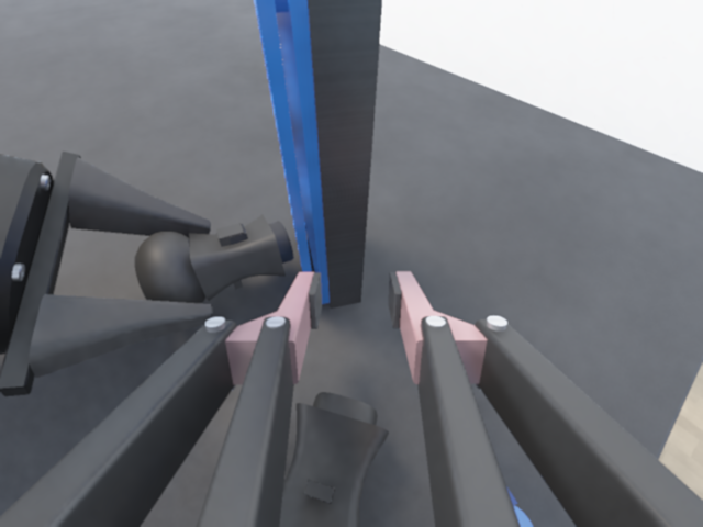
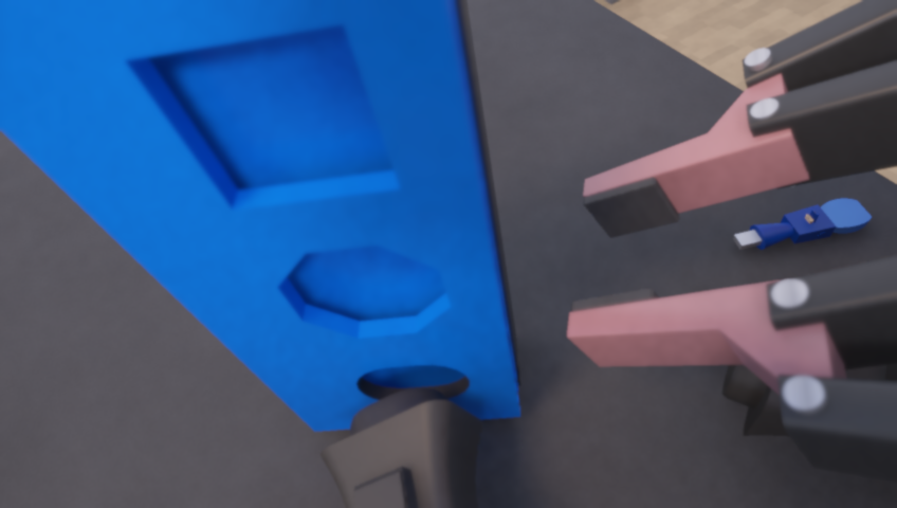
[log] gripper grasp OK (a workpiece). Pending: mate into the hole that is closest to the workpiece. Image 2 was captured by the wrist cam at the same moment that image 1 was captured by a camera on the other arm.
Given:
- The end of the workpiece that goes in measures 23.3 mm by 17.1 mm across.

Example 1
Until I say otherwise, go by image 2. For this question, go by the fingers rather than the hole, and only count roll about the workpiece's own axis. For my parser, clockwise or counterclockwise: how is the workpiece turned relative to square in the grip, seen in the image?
counterclockwise
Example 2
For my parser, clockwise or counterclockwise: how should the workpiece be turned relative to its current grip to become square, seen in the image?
clockwise
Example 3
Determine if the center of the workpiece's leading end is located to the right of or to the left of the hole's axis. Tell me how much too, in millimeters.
left, 3 mm
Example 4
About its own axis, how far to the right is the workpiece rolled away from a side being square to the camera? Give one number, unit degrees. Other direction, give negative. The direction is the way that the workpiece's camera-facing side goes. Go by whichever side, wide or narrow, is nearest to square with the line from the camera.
-30
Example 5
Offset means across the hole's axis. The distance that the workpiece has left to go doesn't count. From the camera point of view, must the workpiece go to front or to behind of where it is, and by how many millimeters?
To front, 4 mm
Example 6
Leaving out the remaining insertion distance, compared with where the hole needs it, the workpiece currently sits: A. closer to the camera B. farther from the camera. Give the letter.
B
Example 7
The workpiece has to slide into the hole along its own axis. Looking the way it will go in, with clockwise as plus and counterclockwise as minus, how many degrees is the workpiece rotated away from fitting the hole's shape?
-20°
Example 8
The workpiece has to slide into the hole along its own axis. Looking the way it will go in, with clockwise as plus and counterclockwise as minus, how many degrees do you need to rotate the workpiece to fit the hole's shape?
+20°
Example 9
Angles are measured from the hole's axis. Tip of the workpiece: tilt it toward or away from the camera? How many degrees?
Toward, 4°
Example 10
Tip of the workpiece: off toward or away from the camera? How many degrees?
Away, 4°
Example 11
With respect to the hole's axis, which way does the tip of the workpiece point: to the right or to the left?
left
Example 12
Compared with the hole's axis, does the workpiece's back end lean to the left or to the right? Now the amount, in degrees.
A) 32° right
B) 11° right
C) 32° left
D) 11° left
B
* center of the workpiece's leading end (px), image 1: (286, 240)
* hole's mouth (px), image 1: (296, 239)
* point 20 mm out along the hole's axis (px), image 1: (253, 246)
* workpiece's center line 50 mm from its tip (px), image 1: (176, 272)
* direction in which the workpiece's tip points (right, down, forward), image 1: [0.91, -0.30, 0.30]
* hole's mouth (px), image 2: (413, 385)
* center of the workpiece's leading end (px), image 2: (399, 411)
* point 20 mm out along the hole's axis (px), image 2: (410, 478)
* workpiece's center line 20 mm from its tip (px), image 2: (413, 503)
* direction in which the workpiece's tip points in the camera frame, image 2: [-0.20, -0.74, 0.64]
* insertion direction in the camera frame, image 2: [-0.01, -0.79, 0.61]
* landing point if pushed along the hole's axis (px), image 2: (400, 392)
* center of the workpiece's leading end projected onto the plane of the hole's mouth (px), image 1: (296, 238)
